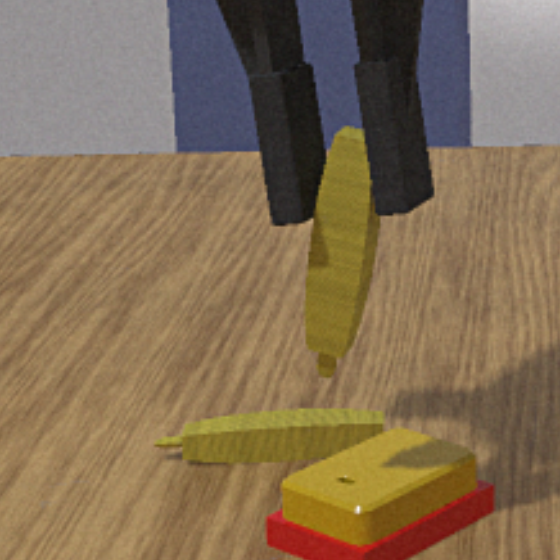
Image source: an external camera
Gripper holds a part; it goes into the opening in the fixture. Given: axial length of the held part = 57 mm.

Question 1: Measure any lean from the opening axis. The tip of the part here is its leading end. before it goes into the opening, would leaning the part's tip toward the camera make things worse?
no

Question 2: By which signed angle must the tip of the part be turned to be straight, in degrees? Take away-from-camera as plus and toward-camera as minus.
-8°

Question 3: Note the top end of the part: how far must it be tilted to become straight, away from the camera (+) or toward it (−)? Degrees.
8°

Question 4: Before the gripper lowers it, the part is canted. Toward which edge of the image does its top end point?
Right

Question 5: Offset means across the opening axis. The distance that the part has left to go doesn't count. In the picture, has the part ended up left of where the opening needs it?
Yes

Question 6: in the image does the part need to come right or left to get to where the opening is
right

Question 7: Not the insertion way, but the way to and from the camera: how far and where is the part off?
3 mm too close to the camera

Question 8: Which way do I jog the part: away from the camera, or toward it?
away
